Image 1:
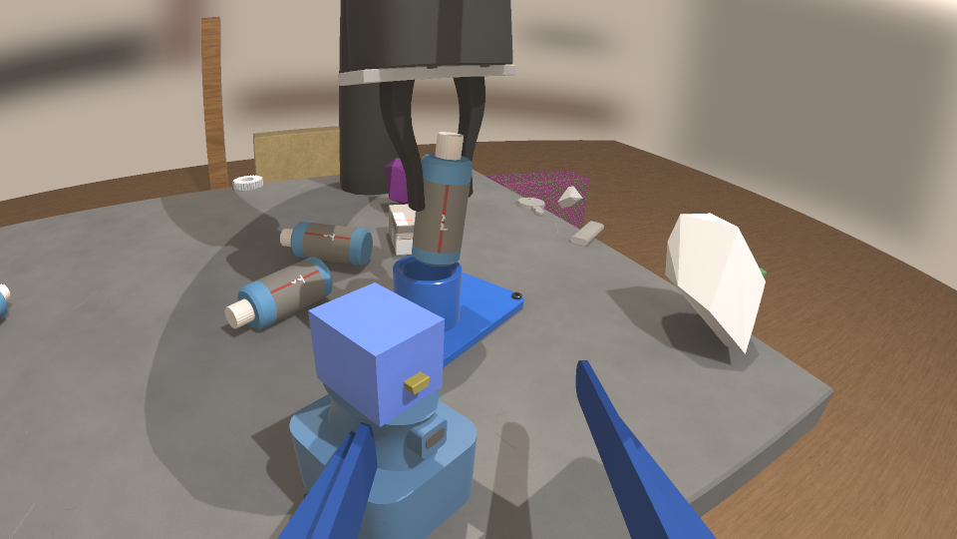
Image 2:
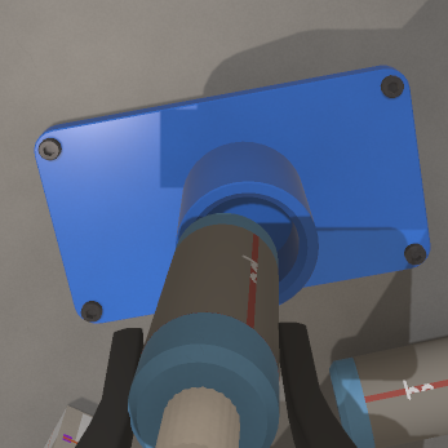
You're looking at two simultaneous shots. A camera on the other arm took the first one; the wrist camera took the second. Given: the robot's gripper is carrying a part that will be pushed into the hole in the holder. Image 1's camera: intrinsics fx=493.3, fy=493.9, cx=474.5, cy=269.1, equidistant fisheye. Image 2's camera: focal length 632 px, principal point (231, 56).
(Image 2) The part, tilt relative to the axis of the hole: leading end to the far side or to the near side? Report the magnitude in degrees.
far side, 1°

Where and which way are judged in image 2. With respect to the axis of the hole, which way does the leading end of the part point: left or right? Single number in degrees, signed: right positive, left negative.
5

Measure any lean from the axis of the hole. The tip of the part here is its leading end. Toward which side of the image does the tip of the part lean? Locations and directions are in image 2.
Right

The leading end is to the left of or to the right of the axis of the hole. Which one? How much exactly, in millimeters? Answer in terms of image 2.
left, 5 mm

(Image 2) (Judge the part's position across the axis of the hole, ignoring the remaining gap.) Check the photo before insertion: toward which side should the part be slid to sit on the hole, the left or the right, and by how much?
The right, 5 mm
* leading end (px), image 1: (435, 258)
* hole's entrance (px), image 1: (427, 267)
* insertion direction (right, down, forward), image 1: [-0.06, 0.90, 0.44]
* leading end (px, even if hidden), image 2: (226, 257)
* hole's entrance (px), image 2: (247, 249)
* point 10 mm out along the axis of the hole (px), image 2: (248, 269)
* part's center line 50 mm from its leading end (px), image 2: (205, 396)
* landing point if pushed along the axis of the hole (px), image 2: (226, 249)
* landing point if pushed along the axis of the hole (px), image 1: (435, 264)

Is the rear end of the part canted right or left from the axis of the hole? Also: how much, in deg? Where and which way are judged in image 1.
right, 4°

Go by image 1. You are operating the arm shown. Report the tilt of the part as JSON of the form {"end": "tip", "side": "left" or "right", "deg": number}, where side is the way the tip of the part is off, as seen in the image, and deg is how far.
{"end": "tip", "side": "left", "deg": 4}

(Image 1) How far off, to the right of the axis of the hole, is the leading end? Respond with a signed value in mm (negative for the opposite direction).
4
